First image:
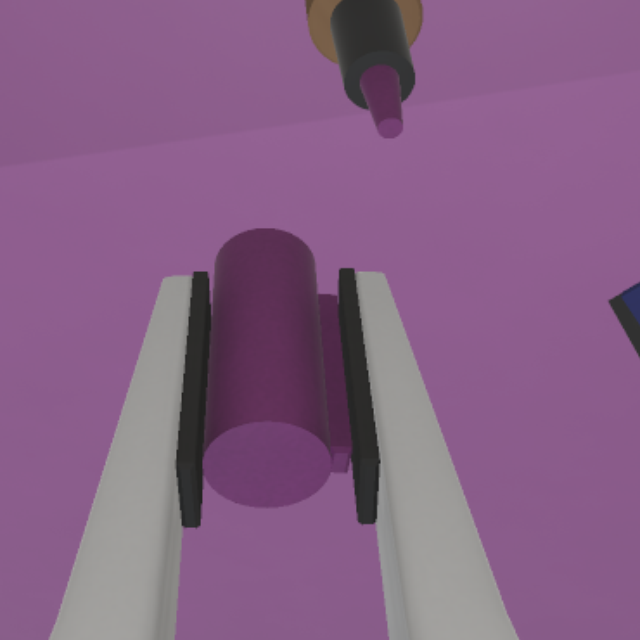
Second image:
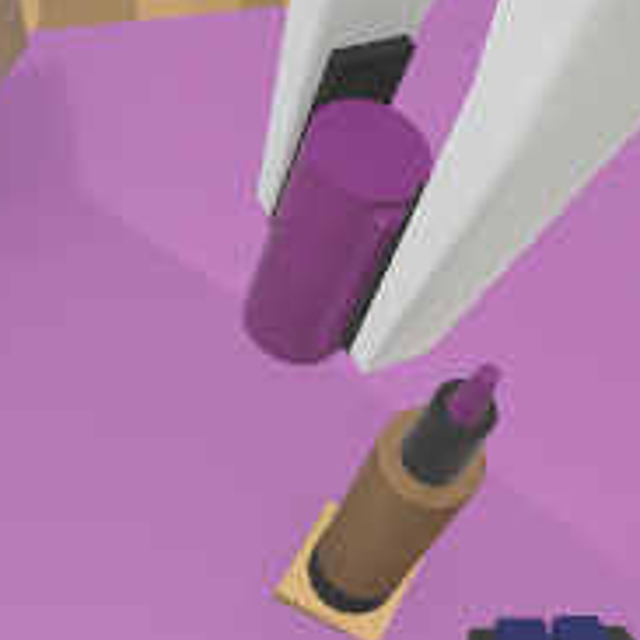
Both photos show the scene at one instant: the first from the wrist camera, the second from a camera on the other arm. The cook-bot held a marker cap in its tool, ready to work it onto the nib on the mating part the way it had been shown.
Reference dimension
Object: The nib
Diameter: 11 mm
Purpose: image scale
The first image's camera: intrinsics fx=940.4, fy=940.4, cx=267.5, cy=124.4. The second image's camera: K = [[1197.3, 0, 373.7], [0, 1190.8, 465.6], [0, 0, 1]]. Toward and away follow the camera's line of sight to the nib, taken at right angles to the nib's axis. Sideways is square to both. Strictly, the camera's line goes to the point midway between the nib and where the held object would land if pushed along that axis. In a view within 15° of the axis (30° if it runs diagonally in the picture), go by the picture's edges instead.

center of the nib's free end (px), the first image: (390, 128)
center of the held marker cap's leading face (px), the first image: (265, 267)
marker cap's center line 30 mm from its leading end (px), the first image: (266, 438)
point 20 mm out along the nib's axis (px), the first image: (414, 234)
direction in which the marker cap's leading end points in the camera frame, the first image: [-0.01, -0.52, 0.86]
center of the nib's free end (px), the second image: (489, 373)
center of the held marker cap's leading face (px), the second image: (294, 320)
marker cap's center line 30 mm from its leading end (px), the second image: (360, 172)
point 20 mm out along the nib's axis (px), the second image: (542, 297)
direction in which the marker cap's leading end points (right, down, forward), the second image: [-0.30, 0.44, 0.85]
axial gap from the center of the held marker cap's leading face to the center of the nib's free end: 1.9 mm
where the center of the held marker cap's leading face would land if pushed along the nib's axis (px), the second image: (292, 327)
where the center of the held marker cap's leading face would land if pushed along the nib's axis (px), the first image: (264, 257)
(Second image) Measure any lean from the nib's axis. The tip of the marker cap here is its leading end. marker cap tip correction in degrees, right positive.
2
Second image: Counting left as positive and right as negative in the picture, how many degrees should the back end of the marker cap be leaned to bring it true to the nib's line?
2°
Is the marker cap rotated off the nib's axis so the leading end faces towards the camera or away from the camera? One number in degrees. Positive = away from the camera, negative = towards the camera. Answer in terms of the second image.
-5
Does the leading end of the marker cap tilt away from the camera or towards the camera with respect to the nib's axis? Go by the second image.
towards
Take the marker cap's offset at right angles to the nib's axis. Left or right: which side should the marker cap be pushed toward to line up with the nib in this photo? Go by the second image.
right
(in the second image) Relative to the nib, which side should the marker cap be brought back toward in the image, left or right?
Right
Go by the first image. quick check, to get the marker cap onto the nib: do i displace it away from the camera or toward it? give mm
toward the camera, 20.1 mm
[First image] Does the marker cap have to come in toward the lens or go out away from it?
in
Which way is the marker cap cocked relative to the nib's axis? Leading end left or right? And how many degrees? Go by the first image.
right, 1 degree
